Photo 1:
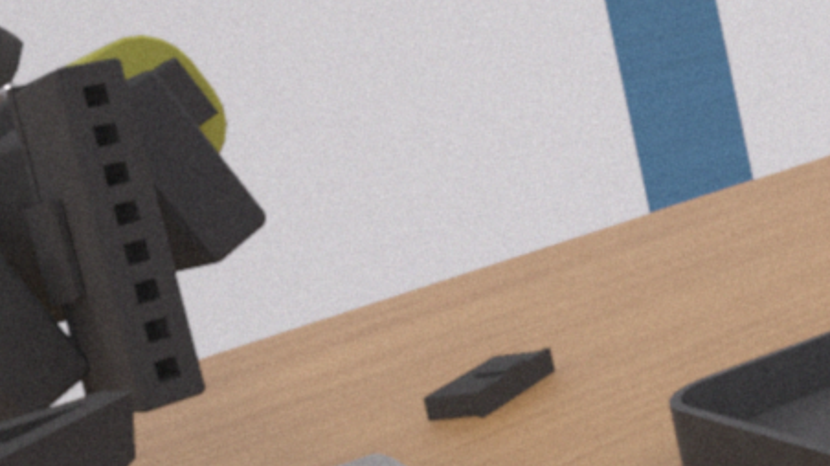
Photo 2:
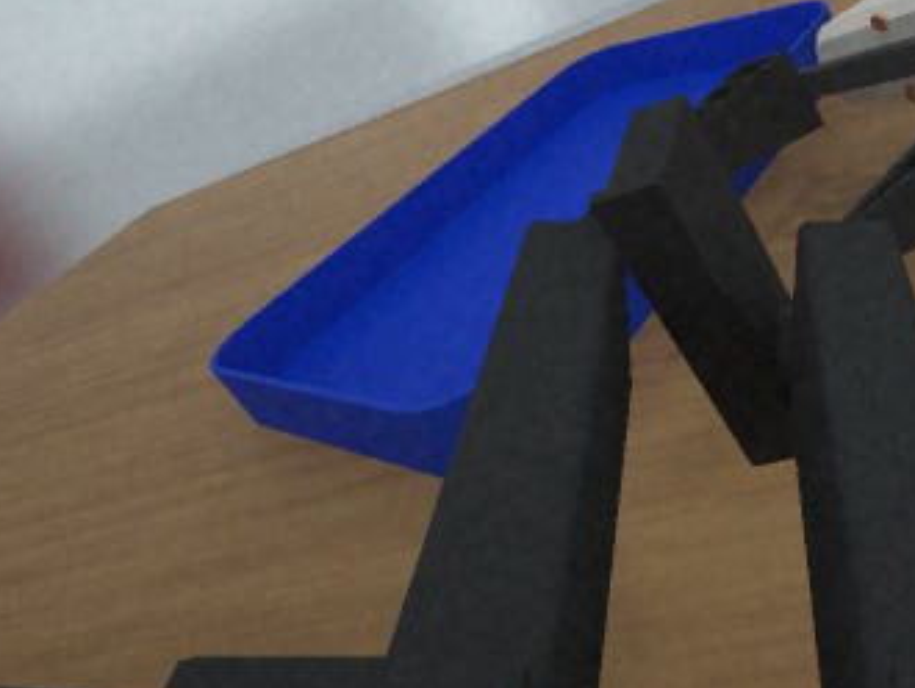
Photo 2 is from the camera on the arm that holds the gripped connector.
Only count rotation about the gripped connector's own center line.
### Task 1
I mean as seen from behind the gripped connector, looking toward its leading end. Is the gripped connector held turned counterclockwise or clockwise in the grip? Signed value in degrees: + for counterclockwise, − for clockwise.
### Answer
+24
